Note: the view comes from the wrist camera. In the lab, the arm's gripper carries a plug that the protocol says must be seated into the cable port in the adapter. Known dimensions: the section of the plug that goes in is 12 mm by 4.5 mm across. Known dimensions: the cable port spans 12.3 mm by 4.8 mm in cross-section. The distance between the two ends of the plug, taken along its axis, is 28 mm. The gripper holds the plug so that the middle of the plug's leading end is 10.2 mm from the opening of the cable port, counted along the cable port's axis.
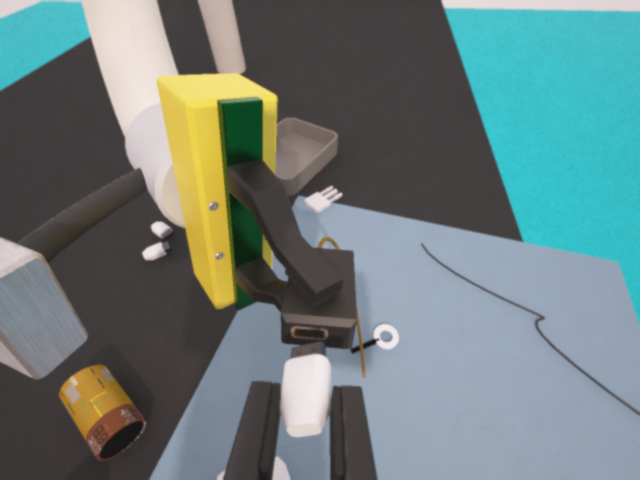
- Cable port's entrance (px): x=309, y=333
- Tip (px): x=308, y=347
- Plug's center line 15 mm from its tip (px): x=306, y=387
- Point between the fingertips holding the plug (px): x=306, y=397
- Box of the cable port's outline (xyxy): [293, 328, 325, 338]
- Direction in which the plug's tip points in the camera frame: [0.02, -0.53, 0.84]
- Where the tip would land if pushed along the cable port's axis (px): x=311, y=325
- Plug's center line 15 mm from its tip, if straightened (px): x=304, y=388
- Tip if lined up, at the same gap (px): x=307, y=356

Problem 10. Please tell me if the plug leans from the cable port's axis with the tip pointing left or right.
Left

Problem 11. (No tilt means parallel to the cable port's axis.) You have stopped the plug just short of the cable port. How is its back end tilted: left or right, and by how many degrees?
Right, 2°

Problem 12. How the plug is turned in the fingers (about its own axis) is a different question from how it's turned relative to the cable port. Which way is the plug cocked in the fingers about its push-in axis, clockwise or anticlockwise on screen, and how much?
anticlockwise, 21°

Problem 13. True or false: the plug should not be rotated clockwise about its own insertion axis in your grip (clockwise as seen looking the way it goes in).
False

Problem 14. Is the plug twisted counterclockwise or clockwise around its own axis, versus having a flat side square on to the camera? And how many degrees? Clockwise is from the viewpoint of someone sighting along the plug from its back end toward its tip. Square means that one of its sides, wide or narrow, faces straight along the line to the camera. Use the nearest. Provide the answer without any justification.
21 degrees counterclockwise

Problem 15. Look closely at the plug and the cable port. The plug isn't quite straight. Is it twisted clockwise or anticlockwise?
anticlockwise

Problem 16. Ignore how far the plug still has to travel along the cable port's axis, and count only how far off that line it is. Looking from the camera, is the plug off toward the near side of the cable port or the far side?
Near side

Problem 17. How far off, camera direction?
5.0 mm too close to the camera.
